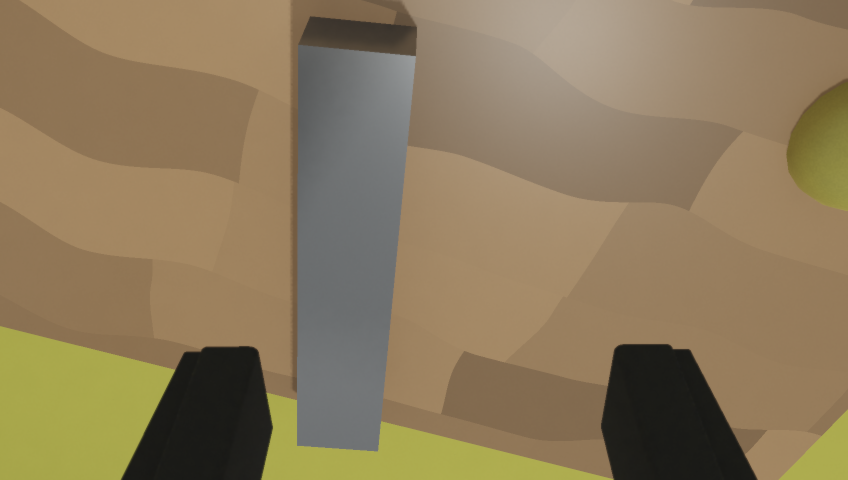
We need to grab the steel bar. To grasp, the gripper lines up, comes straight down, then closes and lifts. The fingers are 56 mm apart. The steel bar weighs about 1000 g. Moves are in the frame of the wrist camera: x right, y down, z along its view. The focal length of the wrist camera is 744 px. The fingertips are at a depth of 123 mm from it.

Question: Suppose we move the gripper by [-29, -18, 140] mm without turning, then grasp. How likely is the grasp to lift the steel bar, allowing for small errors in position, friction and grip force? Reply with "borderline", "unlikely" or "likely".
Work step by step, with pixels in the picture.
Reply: Open fingertips: [268, 258] and [427, 257]
Their height above the table: 11 mm
Way in: clear.
The fingers overlap it by 14 mm from their tips.
Width at the pads: 34 mm
Once gripped, the pads press on it about 5° from head-on.
Weight: about 1000 g
Center of mass: [348, 264], 2 mm horizontally from the middle of where it's gripped
The pads can hold that.
Answer: likely
